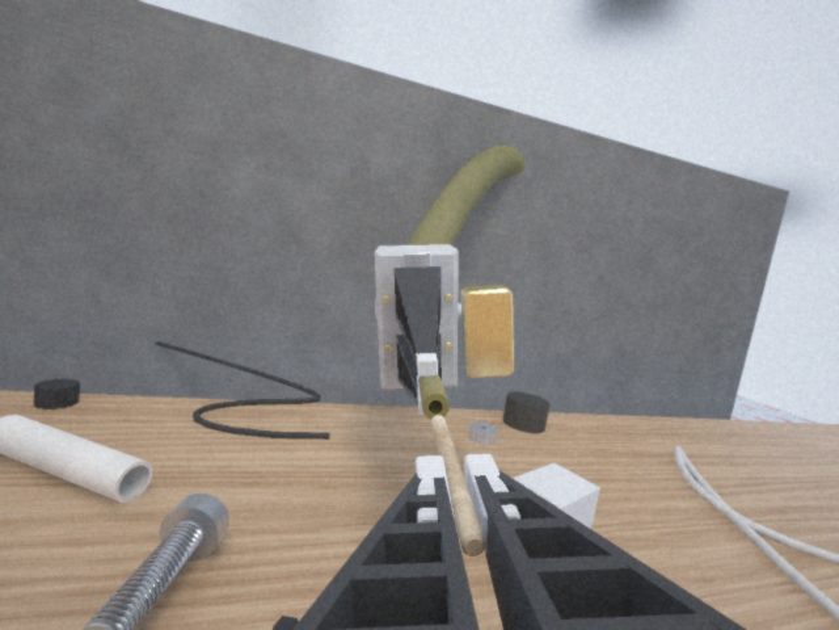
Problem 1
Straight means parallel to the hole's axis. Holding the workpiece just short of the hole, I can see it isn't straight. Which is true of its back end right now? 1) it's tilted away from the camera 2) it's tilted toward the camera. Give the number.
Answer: 1

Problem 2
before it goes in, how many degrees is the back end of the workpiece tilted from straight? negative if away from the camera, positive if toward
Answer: -3.3°

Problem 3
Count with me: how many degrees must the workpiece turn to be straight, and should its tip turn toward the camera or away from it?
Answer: 3.3 degrees, away from the camera.

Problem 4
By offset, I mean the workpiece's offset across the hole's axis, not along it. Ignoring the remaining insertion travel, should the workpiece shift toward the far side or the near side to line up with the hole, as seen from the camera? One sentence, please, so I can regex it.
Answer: It should shift toward the near side.

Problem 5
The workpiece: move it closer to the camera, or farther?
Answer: Closer
